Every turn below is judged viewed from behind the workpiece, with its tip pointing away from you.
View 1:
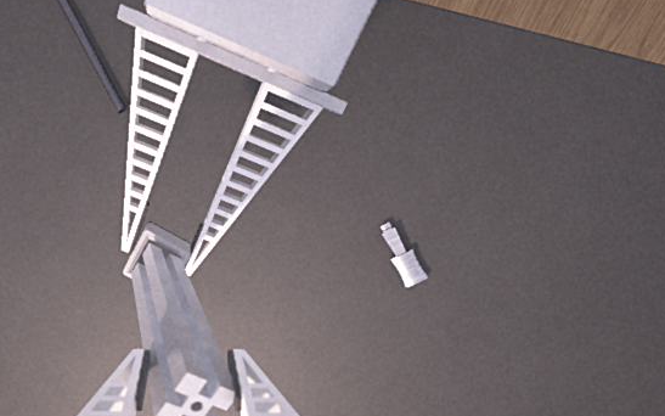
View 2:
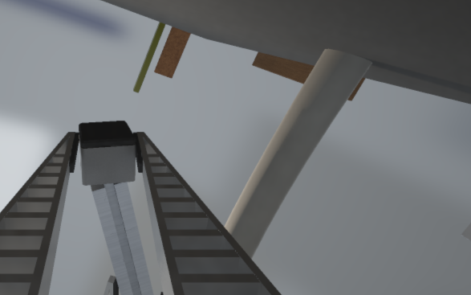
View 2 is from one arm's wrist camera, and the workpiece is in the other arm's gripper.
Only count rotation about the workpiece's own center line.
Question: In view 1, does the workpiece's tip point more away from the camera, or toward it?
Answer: Away
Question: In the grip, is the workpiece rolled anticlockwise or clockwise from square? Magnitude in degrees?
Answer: Clockwise, 32 degrees
